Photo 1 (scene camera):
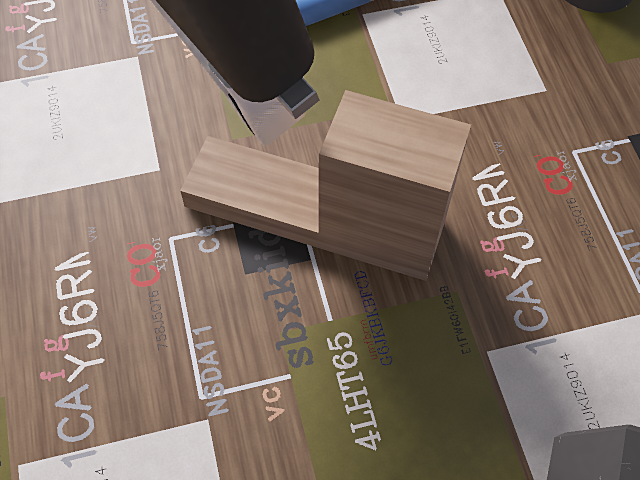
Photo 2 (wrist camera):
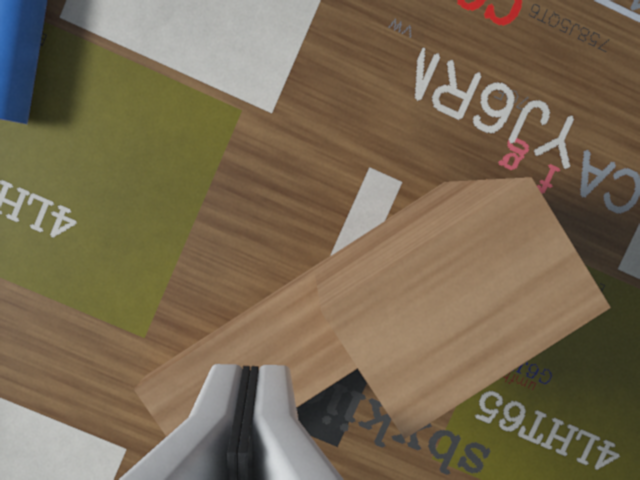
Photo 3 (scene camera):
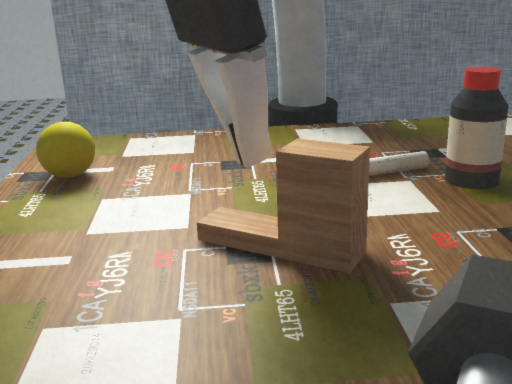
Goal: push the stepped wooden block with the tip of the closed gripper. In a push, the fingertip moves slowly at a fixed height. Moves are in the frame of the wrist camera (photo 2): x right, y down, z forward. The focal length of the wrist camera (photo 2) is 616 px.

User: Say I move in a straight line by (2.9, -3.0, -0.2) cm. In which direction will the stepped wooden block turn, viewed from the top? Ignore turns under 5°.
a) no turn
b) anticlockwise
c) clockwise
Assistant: c
